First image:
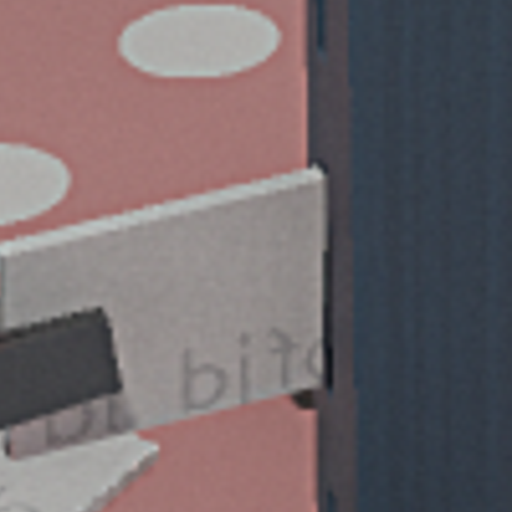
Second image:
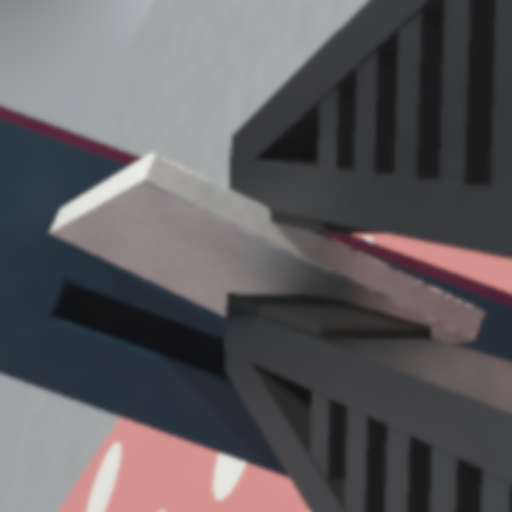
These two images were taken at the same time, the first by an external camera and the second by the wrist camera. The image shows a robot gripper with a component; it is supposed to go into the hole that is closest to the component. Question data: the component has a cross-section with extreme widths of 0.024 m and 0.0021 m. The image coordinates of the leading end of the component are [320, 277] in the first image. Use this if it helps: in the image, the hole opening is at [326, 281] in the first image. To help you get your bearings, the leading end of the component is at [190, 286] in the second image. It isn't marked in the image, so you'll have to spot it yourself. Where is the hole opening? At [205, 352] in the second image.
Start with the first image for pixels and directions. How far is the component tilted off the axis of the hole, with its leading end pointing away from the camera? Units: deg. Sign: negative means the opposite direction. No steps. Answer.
9

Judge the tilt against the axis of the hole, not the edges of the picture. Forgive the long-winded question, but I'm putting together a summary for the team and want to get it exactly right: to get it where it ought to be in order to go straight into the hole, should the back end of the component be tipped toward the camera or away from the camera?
Away

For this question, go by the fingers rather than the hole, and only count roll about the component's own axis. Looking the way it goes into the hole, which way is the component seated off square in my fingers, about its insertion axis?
Clockwise

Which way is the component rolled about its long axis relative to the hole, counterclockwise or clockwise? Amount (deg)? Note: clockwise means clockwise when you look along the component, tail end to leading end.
5° clockwise

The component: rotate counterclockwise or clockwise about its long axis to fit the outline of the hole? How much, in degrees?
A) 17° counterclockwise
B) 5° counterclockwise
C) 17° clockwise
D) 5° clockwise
B

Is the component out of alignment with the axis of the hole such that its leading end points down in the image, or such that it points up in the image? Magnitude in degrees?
6° up

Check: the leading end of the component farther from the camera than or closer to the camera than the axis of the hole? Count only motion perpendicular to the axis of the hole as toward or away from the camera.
Closer

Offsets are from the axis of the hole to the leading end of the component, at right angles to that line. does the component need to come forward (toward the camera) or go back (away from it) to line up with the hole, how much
back, 5.6 mm

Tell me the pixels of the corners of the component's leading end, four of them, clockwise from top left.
[318, 166], [327, 178], [323, 384], [314, 372]

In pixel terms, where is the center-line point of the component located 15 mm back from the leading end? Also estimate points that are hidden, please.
[172, 313]

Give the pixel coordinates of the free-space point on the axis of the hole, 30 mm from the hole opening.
[17, 324]

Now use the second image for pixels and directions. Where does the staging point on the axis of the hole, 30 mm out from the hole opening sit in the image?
[292, 409]

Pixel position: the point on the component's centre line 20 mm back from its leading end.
[261, 263]

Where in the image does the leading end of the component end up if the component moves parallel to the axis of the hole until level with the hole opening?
[187, 284]

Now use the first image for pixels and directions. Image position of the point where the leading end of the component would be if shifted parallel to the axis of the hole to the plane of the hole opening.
[336, 275]

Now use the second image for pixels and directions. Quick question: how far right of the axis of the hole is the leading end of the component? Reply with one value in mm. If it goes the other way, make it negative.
-1.5

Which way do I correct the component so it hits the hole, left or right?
right

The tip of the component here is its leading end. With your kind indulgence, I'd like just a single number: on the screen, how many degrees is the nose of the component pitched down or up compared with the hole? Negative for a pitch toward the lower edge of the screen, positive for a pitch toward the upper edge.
-10°

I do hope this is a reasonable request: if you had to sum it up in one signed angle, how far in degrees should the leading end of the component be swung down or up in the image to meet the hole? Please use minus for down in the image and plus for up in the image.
+10°
